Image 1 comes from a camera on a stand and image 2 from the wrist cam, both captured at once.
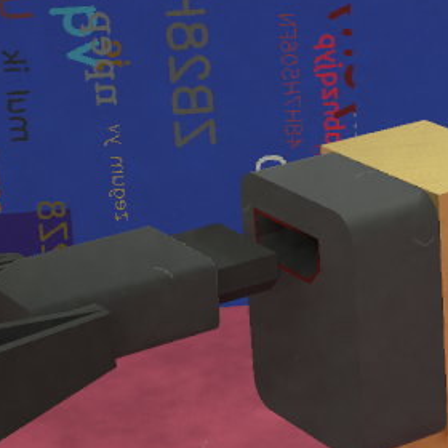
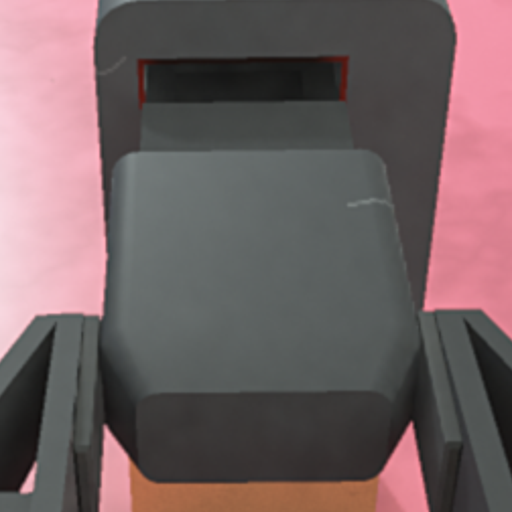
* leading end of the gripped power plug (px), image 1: (249, 257)
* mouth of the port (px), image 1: (286, 247)
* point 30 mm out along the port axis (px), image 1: (128, 291)
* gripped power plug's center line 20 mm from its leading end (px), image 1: (143, 287)
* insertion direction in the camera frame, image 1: [0.80, -0.20, 0.57]
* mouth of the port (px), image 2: (242, 96)
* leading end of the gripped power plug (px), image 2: (243, 133)
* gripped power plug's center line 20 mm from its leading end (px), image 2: (250, 254)
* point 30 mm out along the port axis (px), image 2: (253, 273)
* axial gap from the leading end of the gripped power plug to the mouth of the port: 7.2 mm
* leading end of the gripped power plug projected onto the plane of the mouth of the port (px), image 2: (240, 96)
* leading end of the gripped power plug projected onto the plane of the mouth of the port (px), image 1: (286, 247)
